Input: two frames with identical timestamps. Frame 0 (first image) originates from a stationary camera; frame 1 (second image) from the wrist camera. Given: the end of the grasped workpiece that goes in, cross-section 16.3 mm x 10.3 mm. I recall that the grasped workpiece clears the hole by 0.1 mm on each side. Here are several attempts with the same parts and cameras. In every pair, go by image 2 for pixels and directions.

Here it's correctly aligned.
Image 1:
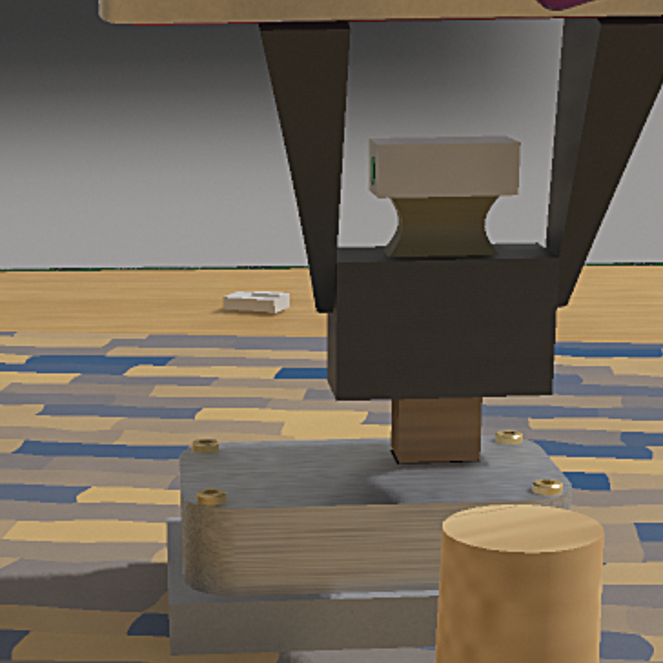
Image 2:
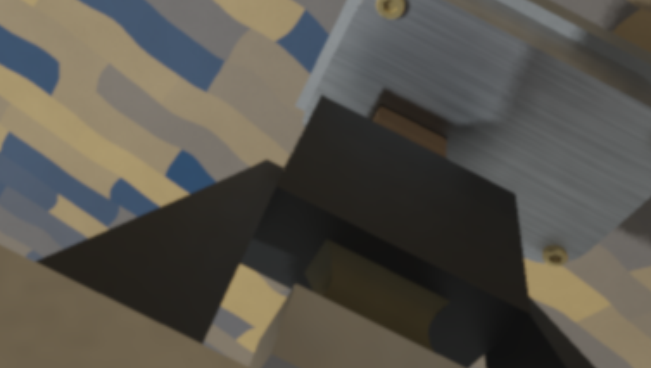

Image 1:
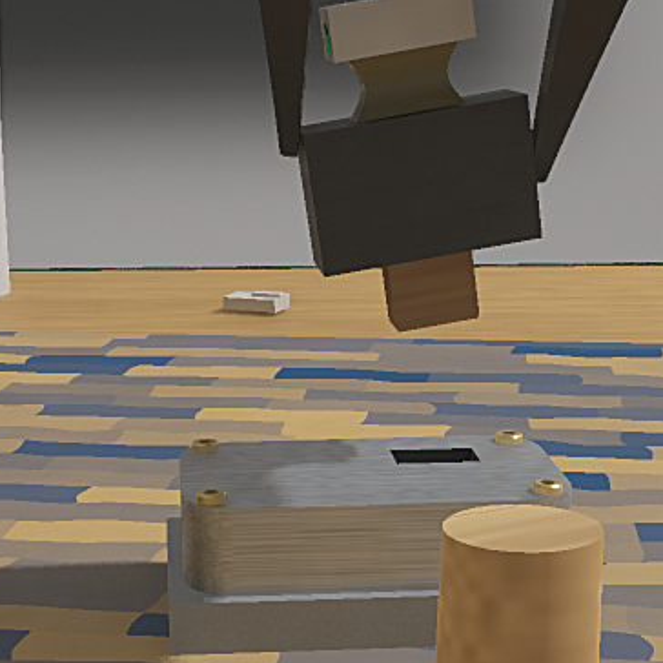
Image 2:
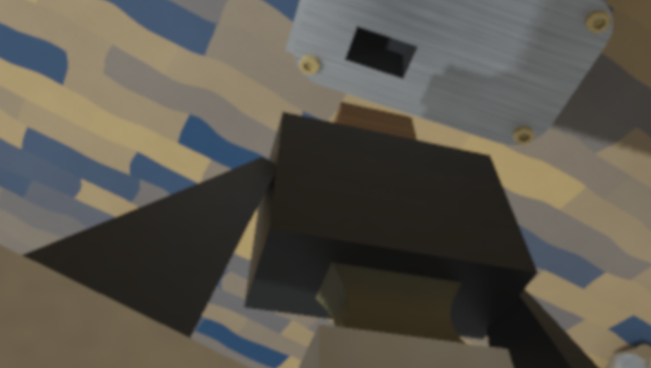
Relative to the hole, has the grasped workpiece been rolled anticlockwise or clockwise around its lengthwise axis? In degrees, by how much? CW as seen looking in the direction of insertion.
Anticlockwise, 1 degree
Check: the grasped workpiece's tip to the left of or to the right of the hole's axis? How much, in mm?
Left, 1 mm
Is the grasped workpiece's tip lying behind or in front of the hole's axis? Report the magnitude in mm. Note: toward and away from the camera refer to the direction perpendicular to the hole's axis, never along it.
Behind, 4 mm
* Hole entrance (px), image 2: (380, 53)
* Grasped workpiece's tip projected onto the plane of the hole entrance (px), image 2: (375, 67)
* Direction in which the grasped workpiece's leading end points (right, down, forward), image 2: [-0.03, -0.54, 0.84]
